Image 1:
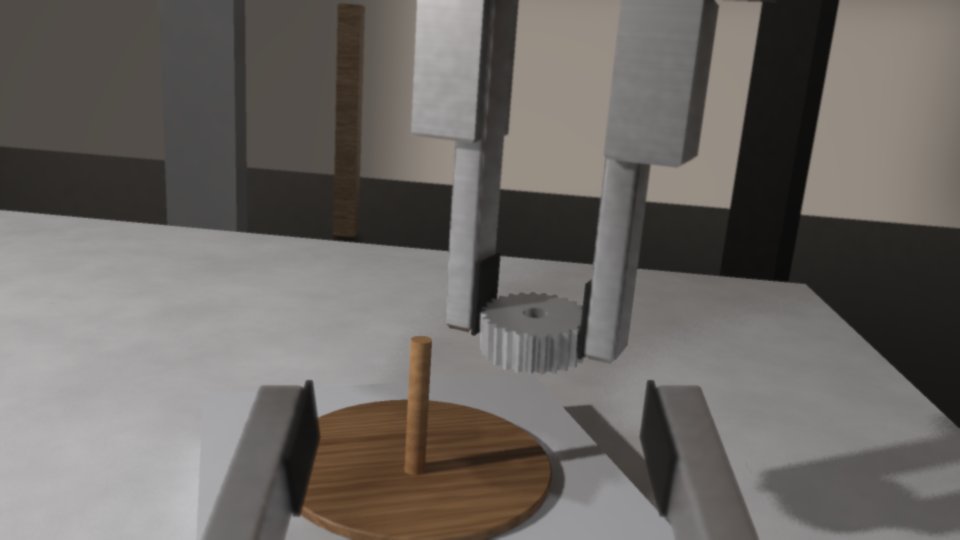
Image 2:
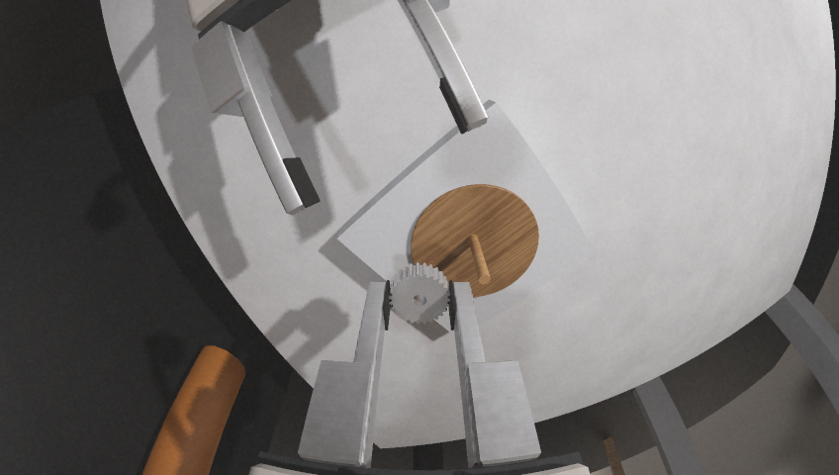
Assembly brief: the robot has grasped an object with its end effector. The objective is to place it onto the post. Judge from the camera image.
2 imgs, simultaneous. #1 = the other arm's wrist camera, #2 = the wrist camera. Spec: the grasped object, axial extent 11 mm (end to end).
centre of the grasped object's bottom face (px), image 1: x=533, y=348
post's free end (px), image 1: x=421, y=339
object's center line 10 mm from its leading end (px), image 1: x=534, y=317
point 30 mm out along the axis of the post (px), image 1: x=426, y=245
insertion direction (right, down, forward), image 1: [-0.07, 0.96, 0.27]
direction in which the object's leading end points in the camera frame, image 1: [-0.02, 0.93, 0.36]
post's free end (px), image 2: x=484, y=279
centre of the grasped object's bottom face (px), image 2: x=419, y=288
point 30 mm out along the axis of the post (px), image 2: x=495, y=318
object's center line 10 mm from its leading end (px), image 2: x=419, y=298
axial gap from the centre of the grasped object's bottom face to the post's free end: 4.3 mm
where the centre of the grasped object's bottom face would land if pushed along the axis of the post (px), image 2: x=419, y=283
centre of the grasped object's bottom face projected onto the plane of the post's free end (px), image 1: x=532, y=362
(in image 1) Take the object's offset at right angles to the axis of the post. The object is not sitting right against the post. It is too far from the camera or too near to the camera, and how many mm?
Too near to the camera, by 12.4 mm.
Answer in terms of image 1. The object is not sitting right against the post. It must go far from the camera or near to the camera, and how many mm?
Far from the camera, by 12.4 mm.
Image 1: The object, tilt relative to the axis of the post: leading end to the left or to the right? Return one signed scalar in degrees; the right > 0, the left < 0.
+3
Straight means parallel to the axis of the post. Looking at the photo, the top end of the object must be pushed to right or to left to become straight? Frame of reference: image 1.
right
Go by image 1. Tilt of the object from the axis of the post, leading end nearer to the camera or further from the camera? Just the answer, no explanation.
further
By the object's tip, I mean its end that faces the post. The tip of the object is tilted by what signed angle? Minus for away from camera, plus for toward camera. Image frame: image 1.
-6°
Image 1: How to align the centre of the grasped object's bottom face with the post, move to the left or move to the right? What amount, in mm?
left, 33.7 mm
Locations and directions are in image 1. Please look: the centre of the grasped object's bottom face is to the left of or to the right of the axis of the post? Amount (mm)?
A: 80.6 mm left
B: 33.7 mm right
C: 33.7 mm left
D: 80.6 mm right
B
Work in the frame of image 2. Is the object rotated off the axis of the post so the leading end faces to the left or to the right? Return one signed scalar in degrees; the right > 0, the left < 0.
-1
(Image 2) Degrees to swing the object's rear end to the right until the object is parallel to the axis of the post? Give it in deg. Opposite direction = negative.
-1
